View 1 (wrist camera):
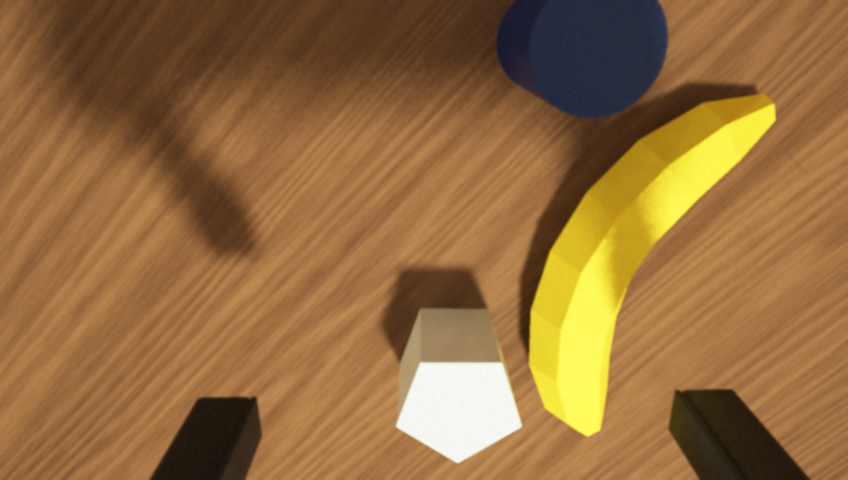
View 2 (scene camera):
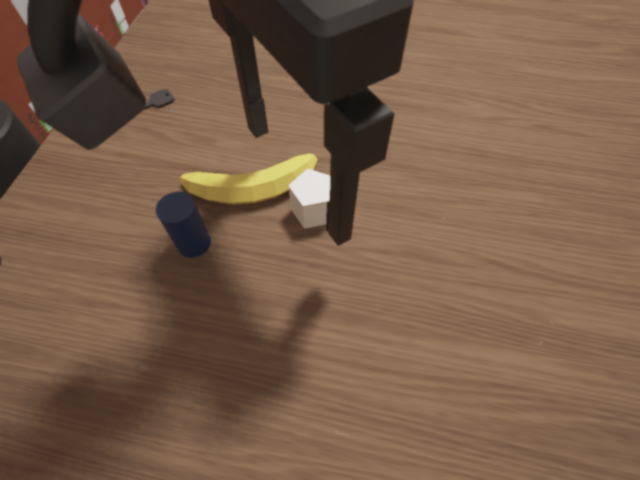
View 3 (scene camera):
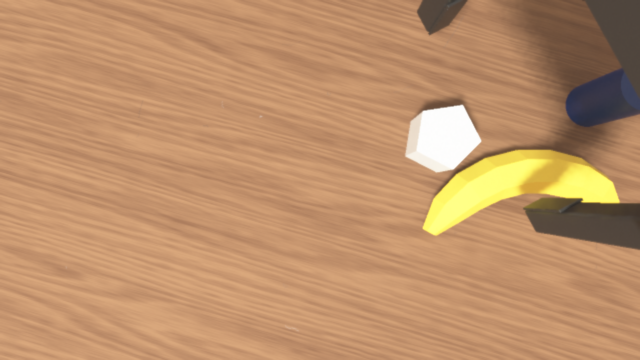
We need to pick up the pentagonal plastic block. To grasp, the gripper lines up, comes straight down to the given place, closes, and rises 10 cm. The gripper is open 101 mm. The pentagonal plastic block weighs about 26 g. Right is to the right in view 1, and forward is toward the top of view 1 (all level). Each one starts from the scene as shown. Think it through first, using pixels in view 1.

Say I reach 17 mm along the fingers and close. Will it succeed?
Open fingertips: [276, 375] and [645, 370]
Their height above the table: 37 mm
Way in: clear.
Between the pads: nothing. They close 4 mm short of it.
Answer: No

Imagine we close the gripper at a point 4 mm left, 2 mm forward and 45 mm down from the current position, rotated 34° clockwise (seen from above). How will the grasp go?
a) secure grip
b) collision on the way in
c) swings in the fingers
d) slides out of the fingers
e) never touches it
Open fingertips: [303, 235] and [568, 389]
Their height above the table: 9 mm
Way in: a finger hits the banana at [588, 397].
Answer: b
